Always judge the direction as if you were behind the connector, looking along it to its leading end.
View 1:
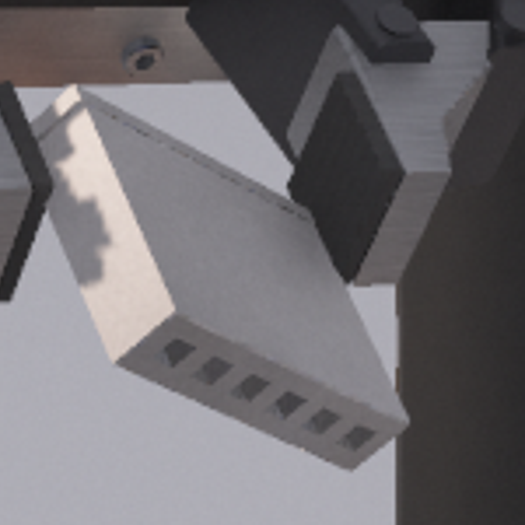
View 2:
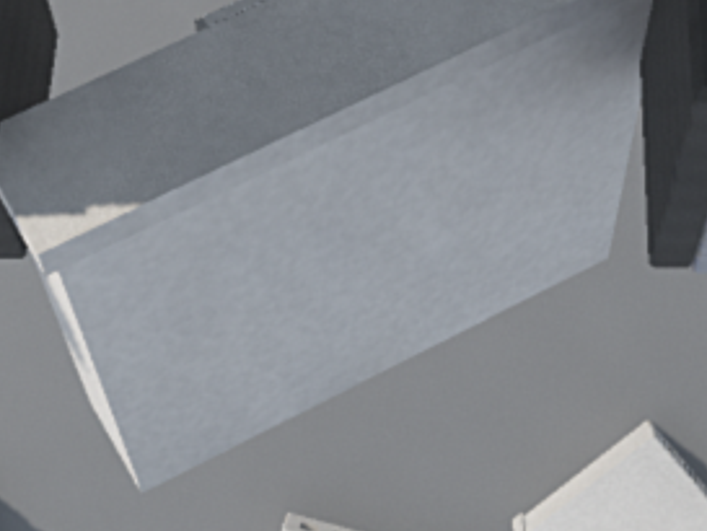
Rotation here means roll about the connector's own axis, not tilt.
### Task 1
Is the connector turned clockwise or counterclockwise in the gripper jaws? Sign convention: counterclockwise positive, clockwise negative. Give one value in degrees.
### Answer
31
